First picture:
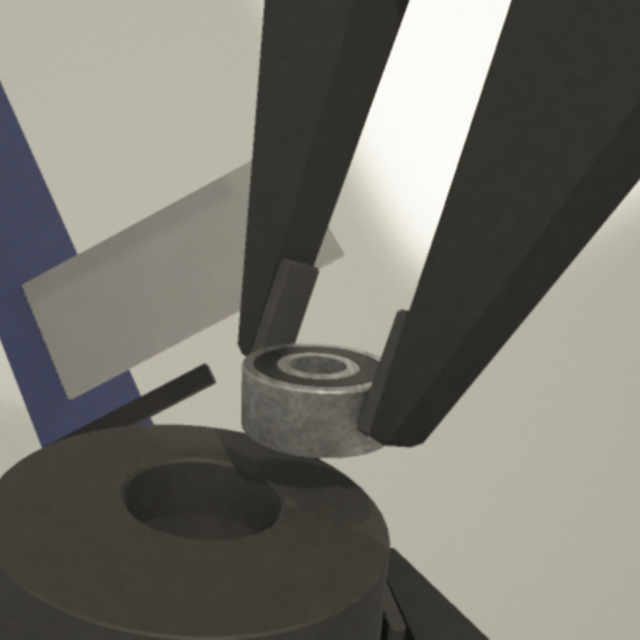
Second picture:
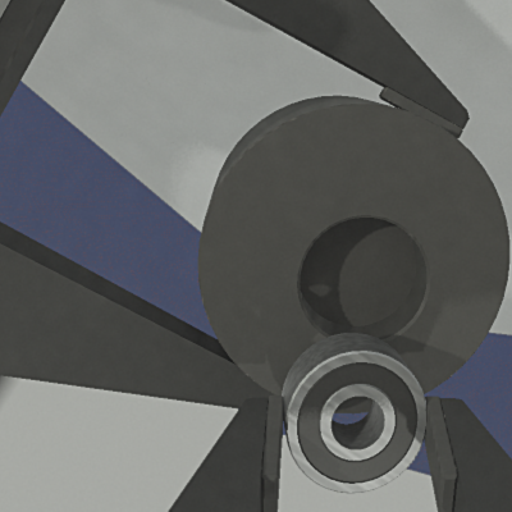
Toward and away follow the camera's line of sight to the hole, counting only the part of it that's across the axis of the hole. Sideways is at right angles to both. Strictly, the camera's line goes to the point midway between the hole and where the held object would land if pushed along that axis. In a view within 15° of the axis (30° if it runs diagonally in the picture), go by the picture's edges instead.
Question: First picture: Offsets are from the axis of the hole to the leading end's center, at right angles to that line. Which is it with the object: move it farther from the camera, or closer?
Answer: Move it closer to the camera, 8.2 mm.
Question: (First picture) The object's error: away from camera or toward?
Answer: Away from the camera.
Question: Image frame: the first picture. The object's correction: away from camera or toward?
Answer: Toward the camera.
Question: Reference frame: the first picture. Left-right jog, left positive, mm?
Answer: 16.2 mm
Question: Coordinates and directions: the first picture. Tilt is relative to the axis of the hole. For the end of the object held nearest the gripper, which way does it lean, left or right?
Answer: left
